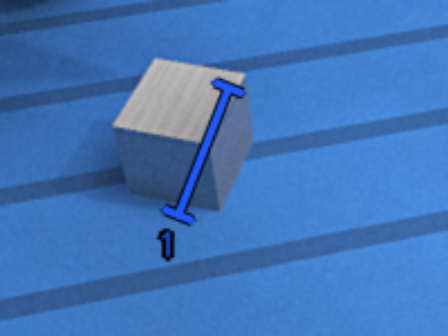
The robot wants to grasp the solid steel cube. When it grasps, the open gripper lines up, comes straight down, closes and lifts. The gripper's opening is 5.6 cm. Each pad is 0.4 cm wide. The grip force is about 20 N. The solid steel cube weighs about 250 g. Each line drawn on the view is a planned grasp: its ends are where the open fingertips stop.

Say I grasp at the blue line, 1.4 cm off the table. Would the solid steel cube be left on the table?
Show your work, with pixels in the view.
Open fingertips: (178, 215) and (228, 88)
Way in: clear.
The fingers overlap it by 1.8 cm from their tips.
Width at the pads: 3.2 cm
Once gripped, the pads press on it about 5° from head-on.
Weight: about 250 g
Center of mass: (187, 134), 0.7 cm horizontally from the middle of where it's gripped
The pads can hold that.
Answer: No
